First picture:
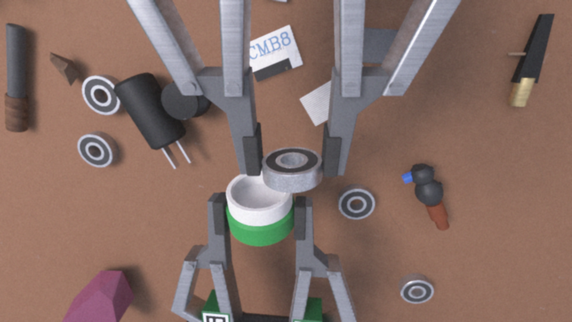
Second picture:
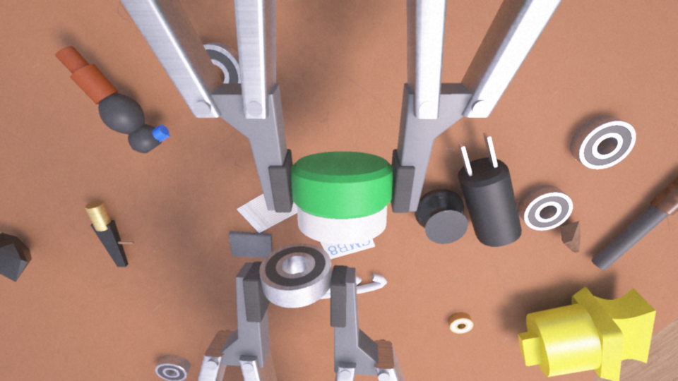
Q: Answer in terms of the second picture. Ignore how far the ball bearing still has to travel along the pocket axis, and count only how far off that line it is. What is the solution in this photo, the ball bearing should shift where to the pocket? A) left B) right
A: B

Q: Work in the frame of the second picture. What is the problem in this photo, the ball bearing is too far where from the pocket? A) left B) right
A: A

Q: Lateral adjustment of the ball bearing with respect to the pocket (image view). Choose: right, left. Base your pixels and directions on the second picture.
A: Right

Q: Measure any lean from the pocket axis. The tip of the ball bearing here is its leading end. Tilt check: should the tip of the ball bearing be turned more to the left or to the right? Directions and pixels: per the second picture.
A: right

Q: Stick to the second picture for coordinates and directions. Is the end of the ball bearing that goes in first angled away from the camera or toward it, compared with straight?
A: toward

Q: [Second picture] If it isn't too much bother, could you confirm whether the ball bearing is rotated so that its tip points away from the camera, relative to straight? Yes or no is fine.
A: No

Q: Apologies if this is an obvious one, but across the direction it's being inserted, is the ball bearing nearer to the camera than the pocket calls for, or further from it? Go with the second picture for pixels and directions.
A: nearer

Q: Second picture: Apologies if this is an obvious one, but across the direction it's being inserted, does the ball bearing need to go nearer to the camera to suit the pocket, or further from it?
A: further

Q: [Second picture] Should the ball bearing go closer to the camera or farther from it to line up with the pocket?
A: Farther
